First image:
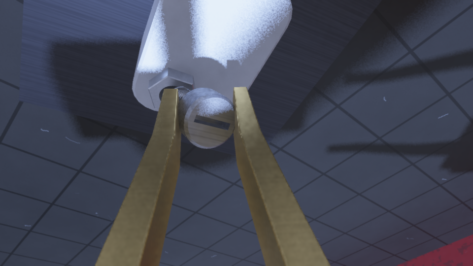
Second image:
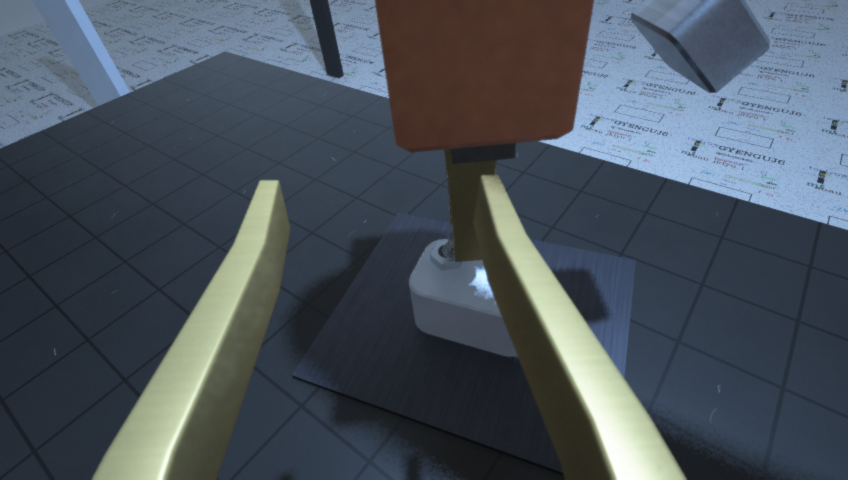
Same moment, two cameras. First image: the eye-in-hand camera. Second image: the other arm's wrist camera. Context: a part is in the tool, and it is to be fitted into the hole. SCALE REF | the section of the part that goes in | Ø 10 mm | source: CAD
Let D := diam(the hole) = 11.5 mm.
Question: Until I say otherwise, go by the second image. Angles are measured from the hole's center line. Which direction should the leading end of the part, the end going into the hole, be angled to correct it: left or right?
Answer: right
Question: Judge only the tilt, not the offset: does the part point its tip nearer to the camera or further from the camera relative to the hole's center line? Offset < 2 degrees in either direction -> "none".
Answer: further
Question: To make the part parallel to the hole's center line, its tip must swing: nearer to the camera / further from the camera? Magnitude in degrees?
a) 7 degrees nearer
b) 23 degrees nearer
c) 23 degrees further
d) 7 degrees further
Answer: b
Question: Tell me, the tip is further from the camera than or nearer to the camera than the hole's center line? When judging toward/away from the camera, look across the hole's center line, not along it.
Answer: nearer
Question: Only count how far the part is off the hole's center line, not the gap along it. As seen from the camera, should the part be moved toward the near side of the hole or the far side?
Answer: far
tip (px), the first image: (179, 97)
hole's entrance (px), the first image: (173, 96)
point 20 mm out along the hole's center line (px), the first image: (170, 130)
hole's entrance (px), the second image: (447, 250)
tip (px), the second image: (450, 251)
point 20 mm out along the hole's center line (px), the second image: (445, 225)
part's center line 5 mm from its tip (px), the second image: (453, 248)
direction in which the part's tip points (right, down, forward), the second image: [-0.31, 0.39, 0.87]
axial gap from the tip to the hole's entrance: 2.5 mm
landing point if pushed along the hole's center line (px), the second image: (450, 254)
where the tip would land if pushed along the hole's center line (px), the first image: (180, 94)
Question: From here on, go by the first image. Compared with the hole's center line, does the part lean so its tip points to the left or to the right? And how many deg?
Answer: left, 19 degrees
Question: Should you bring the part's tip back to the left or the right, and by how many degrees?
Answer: The right, 19°
